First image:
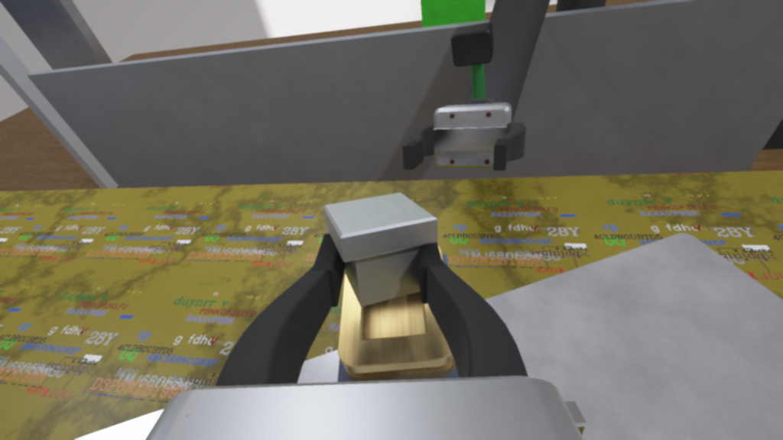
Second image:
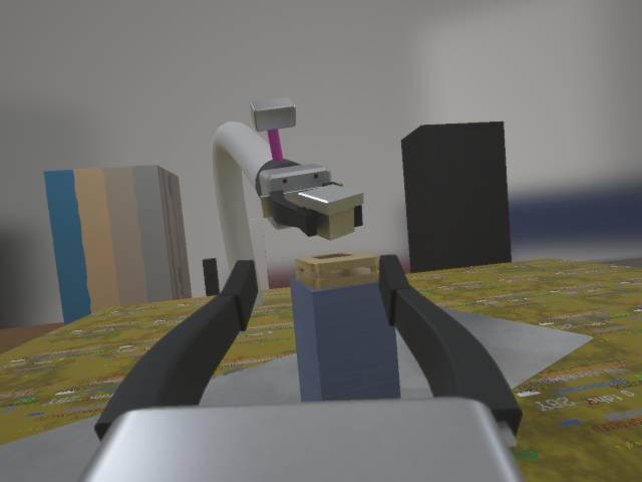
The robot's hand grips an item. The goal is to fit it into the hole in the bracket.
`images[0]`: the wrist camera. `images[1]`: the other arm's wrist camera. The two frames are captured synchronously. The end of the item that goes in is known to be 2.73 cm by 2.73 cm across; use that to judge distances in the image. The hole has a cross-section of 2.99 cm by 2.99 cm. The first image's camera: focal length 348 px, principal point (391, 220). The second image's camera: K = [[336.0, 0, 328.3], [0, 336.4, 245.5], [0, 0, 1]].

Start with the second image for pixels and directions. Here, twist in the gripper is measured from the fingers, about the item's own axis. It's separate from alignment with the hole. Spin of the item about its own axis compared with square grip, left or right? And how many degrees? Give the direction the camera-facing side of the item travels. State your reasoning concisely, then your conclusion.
Across its bottom, its midline runs from (319, 236) to (343, 227)
Square in the fingers, that would run from (317, 234) to (346, 229)
So it's rolled about 19° right
=> right, 19°

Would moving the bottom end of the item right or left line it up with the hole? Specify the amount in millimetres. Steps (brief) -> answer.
Bottom at (332, 231), hole at (331, 256)
Gap along the axis ≈ 20.8 mm
Pushed straight in, it lands at (334, 255)
Its miss has a component of 2.2 px right
Scale that way ≈ 1.15 px/mm
Offset = 2.2 / 1.15 = 1.9 mm
=> left, 1.9 mm

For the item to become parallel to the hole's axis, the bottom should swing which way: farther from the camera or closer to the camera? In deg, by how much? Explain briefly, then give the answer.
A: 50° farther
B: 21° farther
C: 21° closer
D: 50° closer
If it were straight, the item would be seen about 89° from end-on
It's seen about 68° from end-on
Its upper end leans 89 - 68 = 21° closer to the camera, so its bottom points farther from the camera
=> C

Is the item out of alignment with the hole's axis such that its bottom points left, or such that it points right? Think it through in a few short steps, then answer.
Bottom at (332, 231)
30 mm back along its center line: (330, 198)
If it were straight, that would be at (329, 197)
The difference has a component of 1.4 px right
At about 1.18 px/mm, that's 1.4 / 1.18 = 1.2 mm
Its upper end leans asin(1.2 / 30) = 2° that way, so its bottom points left
=> left

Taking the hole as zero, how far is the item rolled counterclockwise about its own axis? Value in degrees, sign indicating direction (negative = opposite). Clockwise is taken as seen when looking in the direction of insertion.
21

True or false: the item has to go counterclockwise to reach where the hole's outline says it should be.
False.

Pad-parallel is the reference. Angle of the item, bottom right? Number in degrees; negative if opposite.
-2
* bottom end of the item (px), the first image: (381, 282)
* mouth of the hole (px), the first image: (392, 307)
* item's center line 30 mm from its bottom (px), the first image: (376, 222)
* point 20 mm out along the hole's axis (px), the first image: (386, 283)
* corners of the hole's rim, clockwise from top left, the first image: (363, 286), (419, 280), (425, 332), (361, 338)
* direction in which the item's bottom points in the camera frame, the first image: [0.06, 0.93, 0.37]
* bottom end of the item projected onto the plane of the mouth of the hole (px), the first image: (388, 308)

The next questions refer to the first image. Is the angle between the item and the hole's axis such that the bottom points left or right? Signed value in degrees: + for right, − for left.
-8

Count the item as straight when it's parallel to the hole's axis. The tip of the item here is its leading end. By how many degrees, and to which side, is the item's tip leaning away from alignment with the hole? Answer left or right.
8 degrees, left
